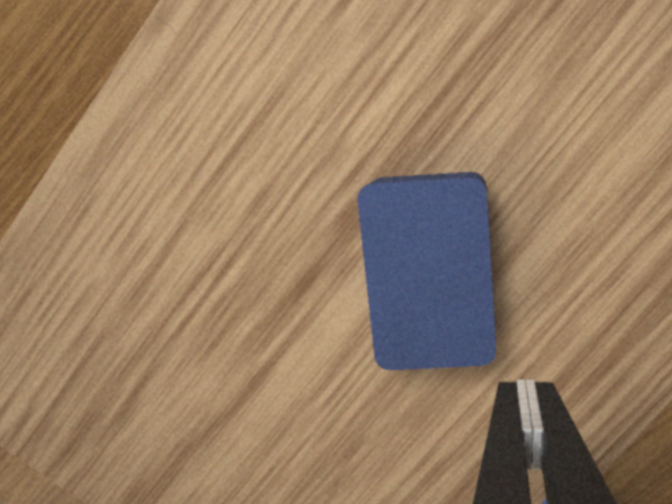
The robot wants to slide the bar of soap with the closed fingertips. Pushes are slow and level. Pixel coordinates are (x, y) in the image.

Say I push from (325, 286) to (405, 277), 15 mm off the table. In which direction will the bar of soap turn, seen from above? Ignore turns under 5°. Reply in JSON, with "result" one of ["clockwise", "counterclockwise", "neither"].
{"result": "neither"}
